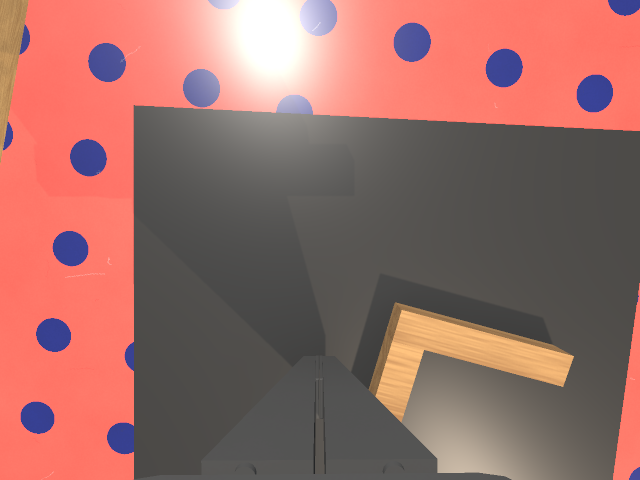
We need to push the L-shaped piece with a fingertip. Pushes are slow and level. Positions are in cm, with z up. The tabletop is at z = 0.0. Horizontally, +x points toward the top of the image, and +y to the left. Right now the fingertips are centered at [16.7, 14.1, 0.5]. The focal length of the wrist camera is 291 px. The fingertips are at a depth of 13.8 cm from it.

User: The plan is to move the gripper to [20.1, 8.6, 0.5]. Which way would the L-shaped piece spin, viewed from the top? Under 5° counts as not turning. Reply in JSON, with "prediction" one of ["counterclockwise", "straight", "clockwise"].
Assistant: {"prediction": "clockwise"}

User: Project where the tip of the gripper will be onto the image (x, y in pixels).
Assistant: [438, 302]

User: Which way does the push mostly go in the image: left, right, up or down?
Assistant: right

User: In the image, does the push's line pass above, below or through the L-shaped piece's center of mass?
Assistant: Above it
